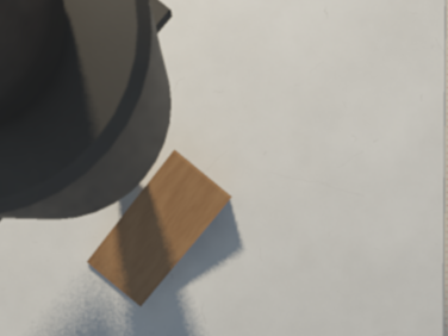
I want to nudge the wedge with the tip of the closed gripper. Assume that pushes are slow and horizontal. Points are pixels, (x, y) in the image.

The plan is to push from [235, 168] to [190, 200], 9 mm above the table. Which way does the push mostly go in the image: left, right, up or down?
left

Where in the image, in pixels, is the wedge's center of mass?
[169, 216]

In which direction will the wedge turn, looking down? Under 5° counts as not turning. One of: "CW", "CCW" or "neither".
neither
